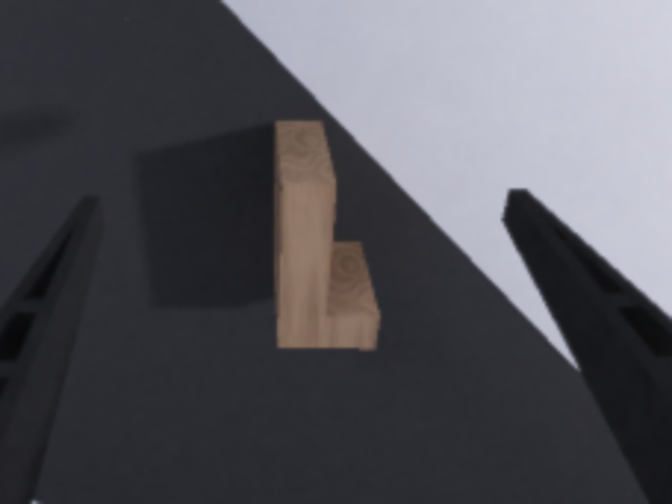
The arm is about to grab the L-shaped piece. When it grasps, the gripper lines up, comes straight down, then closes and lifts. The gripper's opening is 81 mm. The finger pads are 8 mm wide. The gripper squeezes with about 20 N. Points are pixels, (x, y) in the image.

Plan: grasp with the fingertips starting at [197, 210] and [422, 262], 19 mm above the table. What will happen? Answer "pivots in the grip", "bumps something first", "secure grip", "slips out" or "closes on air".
secure grip
